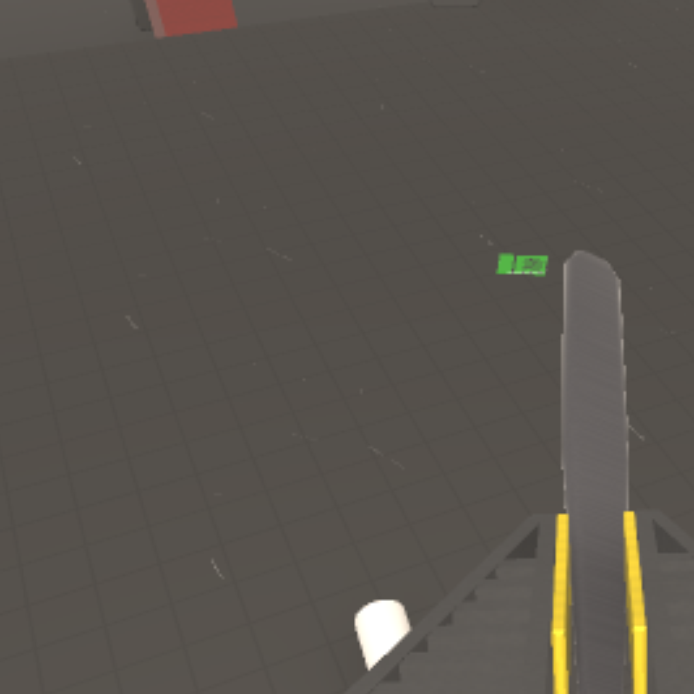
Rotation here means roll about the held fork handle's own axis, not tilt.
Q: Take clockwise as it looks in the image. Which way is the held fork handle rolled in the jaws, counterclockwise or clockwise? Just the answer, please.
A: clockwise
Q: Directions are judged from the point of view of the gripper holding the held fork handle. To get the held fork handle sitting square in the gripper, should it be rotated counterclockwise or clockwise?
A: counterclockwise
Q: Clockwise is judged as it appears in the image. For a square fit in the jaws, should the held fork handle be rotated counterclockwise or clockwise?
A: counterclockwise
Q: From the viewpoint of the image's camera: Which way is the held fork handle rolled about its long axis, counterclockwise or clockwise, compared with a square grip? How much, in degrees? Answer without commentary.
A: clockwise, 29.4°
